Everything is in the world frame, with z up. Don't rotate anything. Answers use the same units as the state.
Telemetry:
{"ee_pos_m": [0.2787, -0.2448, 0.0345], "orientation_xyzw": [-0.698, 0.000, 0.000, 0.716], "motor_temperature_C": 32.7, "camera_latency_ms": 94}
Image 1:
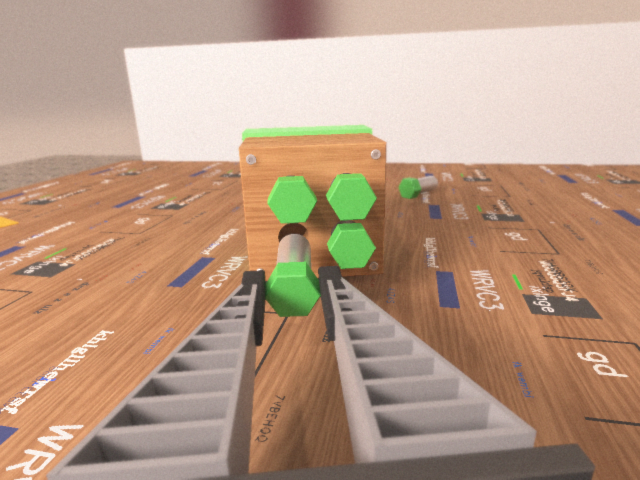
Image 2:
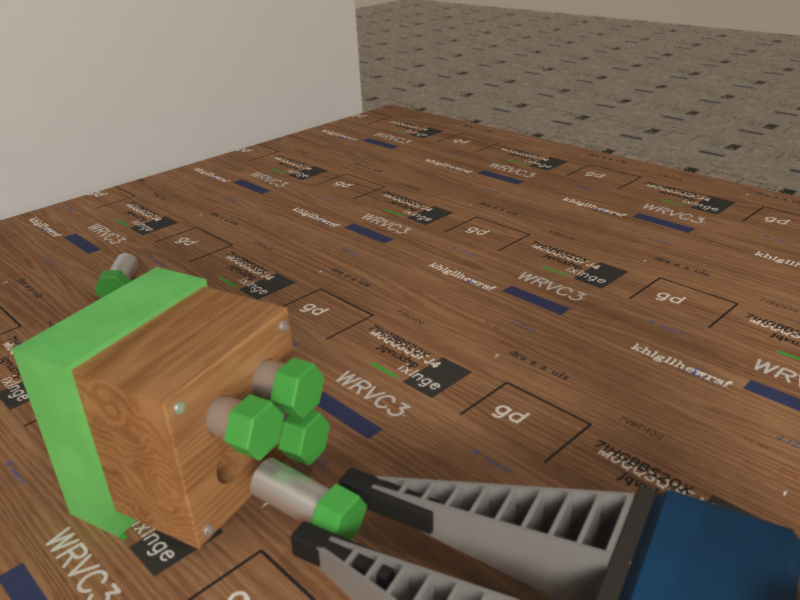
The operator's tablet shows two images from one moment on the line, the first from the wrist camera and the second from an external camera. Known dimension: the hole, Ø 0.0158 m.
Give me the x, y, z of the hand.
[0.2787, -0.2448, 0.0345]
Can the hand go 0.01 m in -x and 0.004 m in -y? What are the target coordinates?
[0.2687, -0.2488, 0.0345]
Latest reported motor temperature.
32.7 C
